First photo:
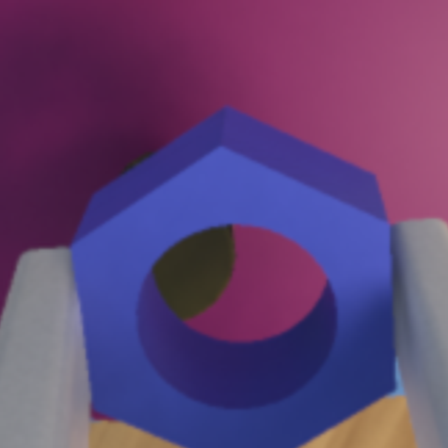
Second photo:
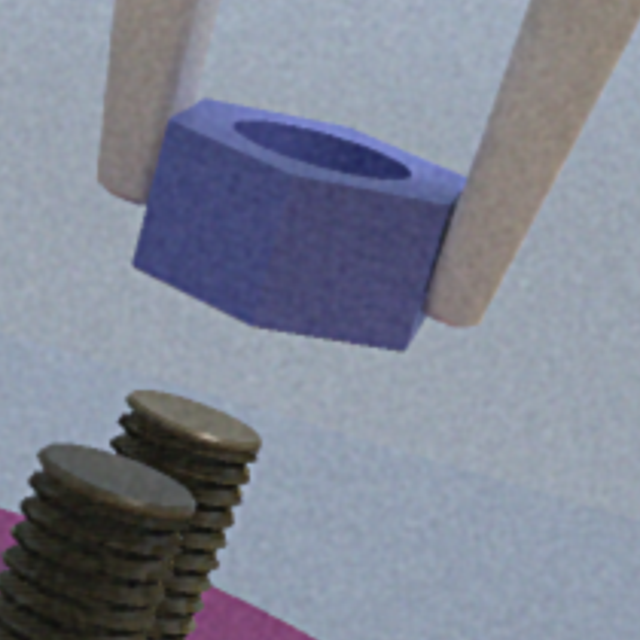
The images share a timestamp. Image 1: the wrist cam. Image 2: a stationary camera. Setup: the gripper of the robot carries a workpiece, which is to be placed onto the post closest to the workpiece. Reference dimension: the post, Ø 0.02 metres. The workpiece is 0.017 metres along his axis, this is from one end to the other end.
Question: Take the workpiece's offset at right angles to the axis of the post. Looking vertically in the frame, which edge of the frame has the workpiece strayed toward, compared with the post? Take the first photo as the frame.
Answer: The top edge

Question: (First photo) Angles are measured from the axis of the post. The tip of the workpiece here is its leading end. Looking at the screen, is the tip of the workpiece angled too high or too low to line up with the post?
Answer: Too high

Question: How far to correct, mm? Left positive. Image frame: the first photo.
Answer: 9.5 mm

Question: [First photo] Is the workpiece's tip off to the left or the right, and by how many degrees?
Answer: The right, 3°

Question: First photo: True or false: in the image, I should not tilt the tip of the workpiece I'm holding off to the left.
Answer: False
